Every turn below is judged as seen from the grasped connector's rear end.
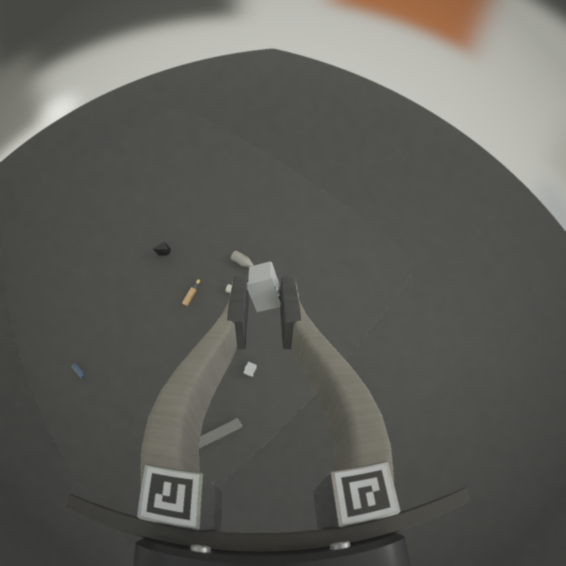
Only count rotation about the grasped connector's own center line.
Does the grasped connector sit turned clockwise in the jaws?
no

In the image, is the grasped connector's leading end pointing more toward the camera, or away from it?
away
